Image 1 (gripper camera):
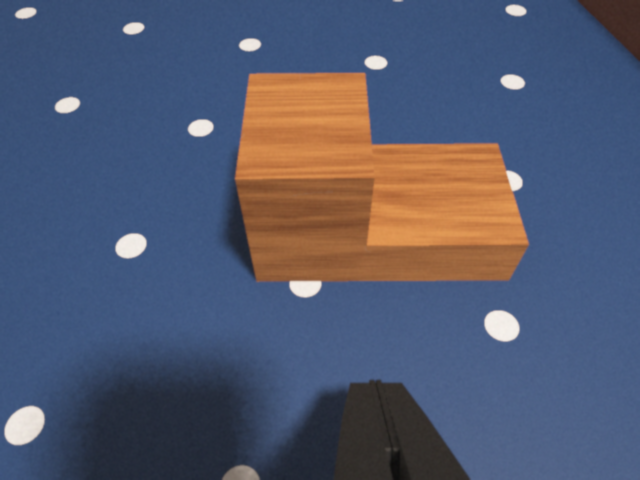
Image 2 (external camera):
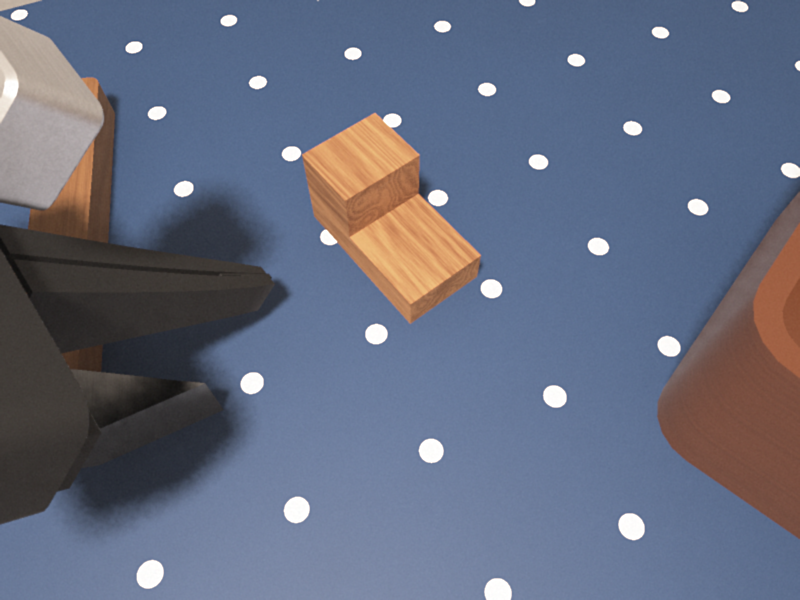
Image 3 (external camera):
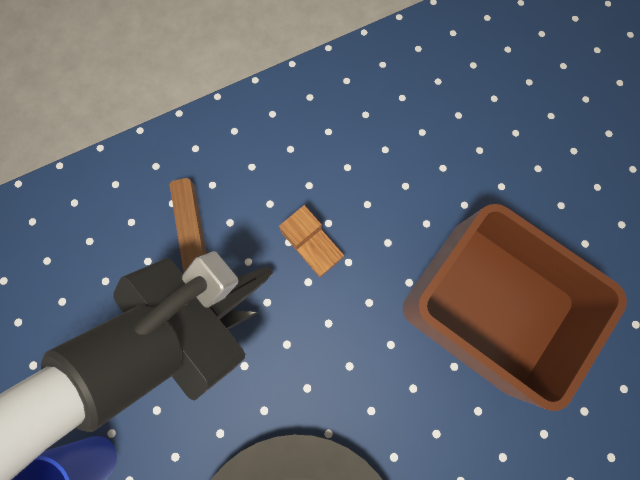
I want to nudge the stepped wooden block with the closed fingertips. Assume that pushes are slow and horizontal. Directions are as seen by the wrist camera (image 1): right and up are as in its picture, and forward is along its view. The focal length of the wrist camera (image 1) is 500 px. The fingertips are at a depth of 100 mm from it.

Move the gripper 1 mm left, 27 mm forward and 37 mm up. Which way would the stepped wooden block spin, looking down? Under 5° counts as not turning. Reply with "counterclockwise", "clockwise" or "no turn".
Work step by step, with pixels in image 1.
The push goes from [374, 412] to [358, 231].
In image 1, it goes mostly up.
The center of mass is at [354, 192]. Projected to the push's height, it's at [355, 188].
The push's line passes through the center of mass.
Pushing up, through the center of mass, slides it with almost no turn.
Answer: no turn

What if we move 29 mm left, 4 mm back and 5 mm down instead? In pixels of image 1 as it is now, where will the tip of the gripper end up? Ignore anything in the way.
[223, 448]
